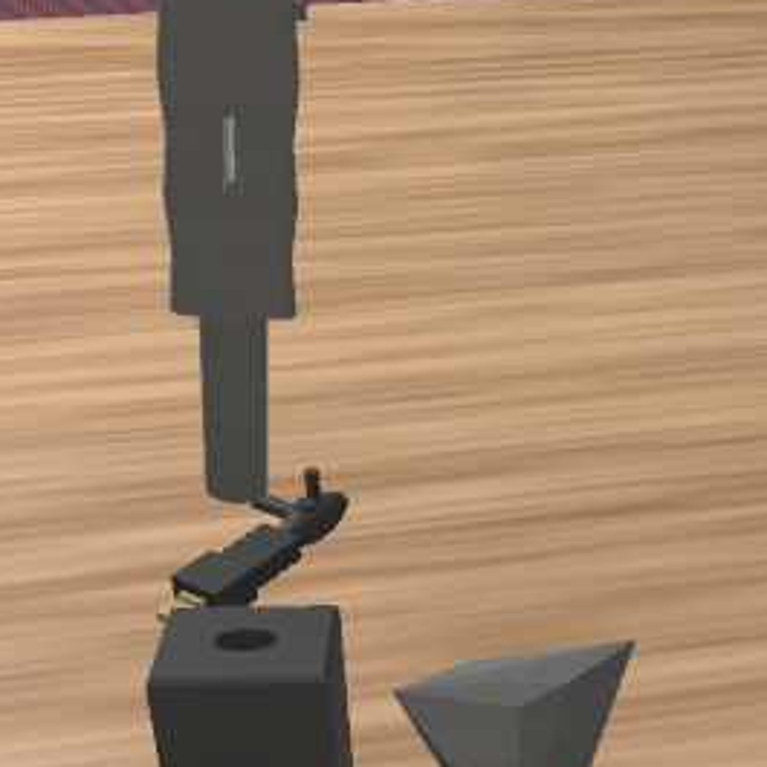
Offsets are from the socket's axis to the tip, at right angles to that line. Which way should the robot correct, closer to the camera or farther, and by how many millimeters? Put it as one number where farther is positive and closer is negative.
-6.9 mm

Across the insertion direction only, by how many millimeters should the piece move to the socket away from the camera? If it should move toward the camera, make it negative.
-6.9 mm

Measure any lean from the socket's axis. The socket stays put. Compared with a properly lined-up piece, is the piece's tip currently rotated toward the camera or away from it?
The tip is rotated 15° away from the camera.

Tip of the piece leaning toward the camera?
No

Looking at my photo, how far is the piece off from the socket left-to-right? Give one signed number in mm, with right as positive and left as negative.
+0.7 mm

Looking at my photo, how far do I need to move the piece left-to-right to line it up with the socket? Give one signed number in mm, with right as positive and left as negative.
-0.7 mm

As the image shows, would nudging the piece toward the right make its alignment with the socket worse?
Yes

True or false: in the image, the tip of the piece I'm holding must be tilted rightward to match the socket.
True

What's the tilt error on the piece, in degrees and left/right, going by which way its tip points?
5° left
